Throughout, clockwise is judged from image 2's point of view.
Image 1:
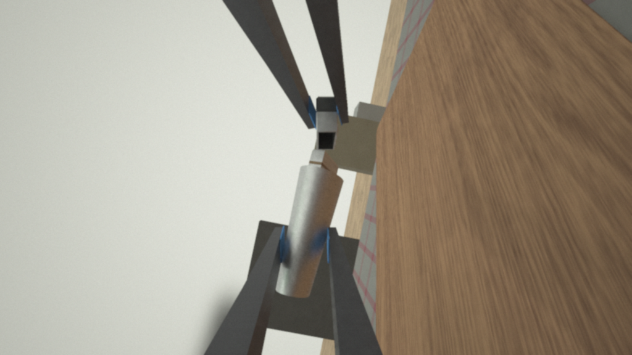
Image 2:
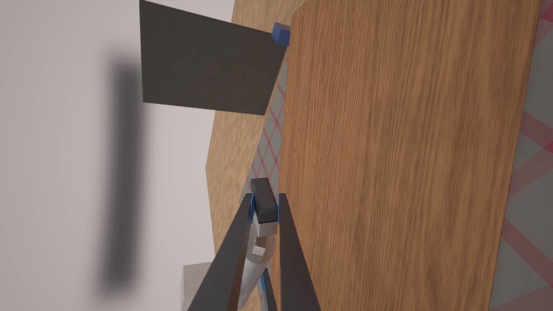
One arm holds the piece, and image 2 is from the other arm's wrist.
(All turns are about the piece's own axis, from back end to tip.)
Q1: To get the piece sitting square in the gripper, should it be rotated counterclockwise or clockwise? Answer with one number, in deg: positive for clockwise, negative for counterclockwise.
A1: -20
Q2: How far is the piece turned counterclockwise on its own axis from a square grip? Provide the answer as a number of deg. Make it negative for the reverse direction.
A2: -20
